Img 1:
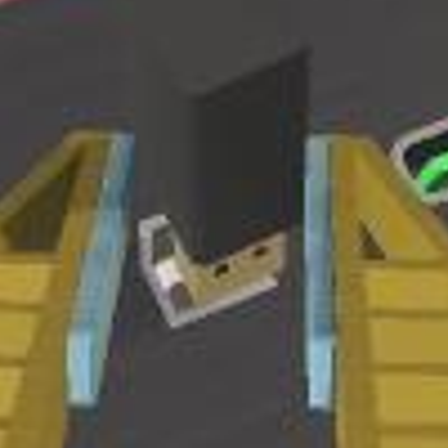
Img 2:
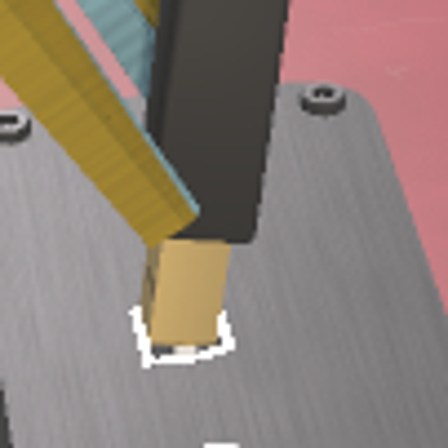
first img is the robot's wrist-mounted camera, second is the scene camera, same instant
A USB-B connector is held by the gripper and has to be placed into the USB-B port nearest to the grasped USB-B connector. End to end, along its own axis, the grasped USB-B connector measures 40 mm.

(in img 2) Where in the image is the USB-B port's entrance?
x=183, y=333
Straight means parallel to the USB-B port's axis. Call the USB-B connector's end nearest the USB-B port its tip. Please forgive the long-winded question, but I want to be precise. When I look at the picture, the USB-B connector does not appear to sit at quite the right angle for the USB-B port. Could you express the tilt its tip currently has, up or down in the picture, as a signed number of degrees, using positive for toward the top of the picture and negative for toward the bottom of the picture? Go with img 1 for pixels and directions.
-4°
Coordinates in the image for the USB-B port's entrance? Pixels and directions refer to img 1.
x=200, y=257
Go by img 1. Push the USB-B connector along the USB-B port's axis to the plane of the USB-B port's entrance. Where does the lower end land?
x=218, y=259
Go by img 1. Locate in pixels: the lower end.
x=221, y=254
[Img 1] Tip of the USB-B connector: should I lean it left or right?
Left.
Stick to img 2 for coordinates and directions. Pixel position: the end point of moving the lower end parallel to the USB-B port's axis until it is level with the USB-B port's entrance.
x=177, y=341
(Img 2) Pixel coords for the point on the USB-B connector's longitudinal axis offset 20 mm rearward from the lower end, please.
x=203, y=151
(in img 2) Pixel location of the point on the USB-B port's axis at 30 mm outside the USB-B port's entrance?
x=177, y=85
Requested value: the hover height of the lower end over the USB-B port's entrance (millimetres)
1.2
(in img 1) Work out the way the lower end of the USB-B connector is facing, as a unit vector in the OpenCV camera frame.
[0.00, 0.45, 0.89]
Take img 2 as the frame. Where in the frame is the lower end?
x=177, y=331
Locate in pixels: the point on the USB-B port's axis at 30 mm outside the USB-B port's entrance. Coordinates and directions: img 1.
x=293, y=116
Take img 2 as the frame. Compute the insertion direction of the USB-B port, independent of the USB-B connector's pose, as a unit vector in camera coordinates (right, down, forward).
[0.03, 0.85, 0.53]
